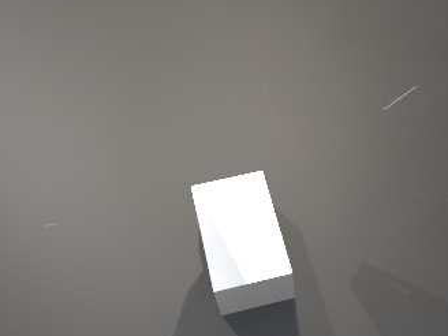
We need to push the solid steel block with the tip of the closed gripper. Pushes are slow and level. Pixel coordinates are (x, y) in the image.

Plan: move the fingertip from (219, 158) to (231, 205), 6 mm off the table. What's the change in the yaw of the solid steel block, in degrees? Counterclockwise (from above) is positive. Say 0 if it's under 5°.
0
